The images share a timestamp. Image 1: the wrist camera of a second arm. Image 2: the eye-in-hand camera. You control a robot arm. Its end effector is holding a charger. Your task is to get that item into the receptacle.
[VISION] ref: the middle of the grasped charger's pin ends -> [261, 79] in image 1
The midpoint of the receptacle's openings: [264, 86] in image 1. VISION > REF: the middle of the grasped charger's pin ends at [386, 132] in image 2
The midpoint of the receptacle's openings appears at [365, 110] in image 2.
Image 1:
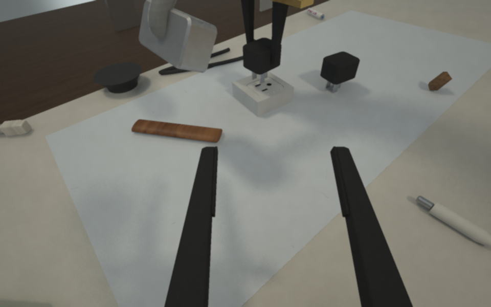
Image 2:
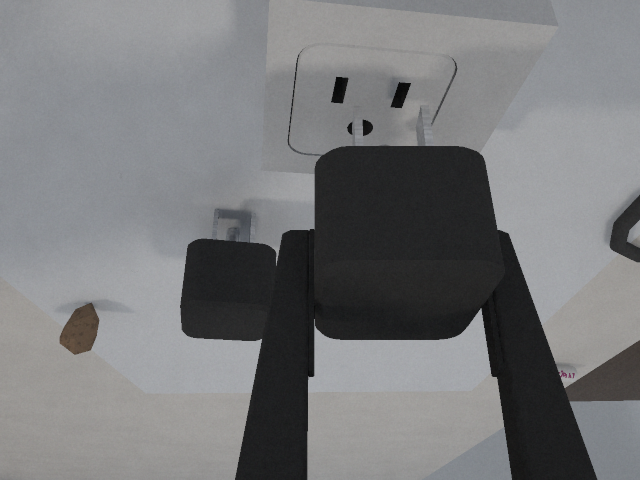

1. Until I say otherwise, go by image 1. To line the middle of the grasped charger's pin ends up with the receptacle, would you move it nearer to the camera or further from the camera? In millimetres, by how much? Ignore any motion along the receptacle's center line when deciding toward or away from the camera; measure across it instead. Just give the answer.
nearer, 1.2 mm

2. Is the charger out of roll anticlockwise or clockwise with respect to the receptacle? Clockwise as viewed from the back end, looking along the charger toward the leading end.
anticlockwise

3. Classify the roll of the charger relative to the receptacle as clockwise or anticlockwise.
anticlockwise
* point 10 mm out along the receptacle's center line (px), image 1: [265, 78]
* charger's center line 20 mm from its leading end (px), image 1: [261, 62]
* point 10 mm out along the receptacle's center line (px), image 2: [367, 147]
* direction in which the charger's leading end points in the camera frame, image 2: [0.00, -0.88, 0.48]
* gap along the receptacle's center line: 7.7 mm
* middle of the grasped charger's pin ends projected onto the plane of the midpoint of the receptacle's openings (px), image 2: [383, 103]
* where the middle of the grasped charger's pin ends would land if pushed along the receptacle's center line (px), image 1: [261, 85]
